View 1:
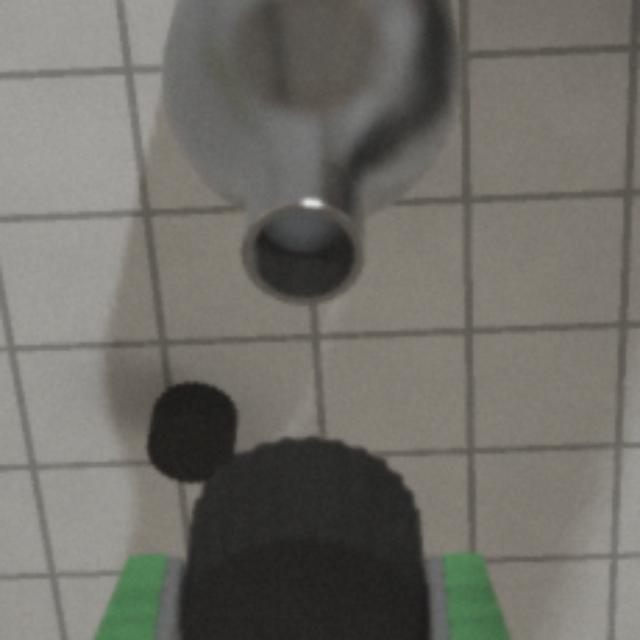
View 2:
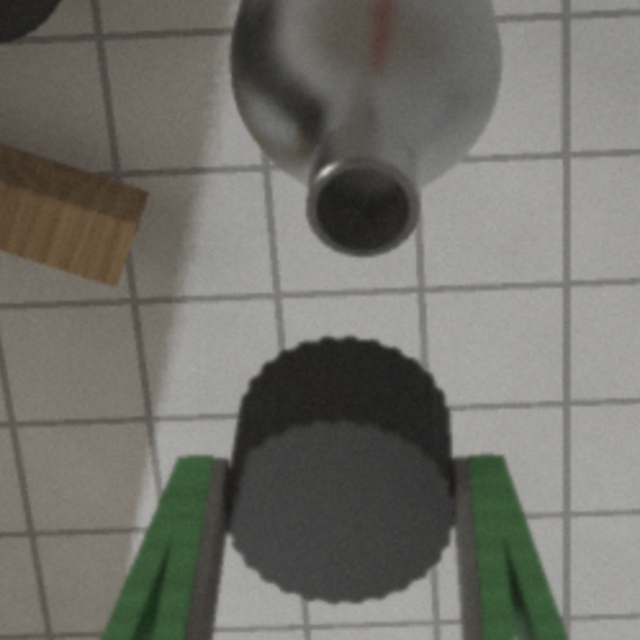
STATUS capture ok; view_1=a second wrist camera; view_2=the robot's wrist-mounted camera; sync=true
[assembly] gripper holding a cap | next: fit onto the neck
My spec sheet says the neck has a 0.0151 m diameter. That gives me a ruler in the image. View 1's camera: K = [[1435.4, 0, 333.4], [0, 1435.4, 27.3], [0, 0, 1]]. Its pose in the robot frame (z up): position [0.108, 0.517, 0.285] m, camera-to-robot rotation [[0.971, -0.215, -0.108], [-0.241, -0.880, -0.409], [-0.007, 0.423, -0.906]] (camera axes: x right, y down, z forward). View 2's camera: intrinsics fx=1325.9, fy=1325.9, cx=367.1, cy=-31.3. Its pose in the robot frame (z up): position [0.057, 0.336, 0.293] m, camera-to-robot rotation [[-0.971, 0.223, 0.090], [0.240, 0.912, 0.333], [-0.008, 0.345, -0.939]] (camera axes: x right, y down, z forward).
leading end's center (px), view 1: (305, 527)
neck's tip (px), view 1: (303, 255)
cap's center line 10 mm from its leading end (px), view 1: (304, 611)
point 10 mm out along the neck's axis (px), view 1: (301, 305)
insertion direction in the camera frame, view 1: [0.01, -0.42, 0.91]
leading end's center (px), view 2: (344, 424)
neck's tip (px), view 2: (362, 209)
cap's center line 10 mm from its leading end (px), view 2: (340, 496)
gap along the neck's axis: 43.5 mm
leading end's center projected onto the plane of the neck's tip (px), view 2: (352, 203)
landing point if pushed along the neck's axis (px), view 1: (314, 261)

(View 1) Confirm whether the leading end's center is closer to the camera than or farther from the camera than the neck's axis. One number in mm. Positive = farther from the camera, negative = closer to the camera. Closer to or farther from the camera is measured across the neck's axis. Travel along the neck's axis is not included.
0.8

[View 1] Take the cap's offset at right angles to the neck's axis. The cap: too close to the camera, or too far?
Too far

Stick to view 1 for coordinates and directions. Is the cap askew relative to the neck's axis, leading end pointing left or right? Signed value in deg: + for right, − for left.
-1

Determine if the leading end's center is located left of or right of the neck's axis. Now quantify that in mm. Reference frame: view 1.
1.4 mm right

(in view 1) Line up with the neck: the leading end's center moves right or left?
left

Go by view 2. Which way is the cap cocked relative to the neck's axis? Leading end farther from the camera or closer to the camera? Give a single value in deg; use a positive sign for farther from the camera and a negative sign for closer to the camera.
-1
